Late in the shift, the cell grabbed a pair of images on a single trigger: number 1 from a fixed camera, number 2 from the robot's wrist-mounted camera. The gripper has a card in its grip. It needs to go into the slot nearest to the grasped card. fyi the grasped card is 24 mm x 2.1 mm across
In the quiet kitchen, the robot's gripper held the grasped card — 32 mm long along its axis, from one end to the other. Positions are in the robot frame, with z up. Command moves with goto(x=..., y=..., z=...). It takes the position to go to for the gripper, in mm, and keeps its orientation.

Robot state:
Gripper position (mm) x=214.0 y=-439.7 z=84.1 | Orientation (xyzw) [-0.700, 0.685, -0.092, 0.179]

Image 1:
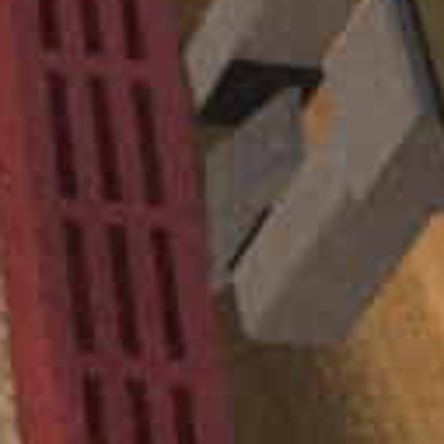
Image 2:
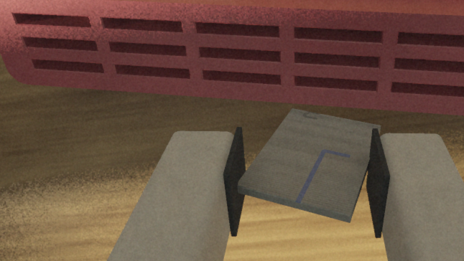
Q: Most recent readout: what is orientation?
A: [-0.700, 0.685, -0.092, 0.179]

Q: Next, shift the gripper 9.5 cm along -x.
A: goto(x=119.0, y=-439.7, z=84.1)
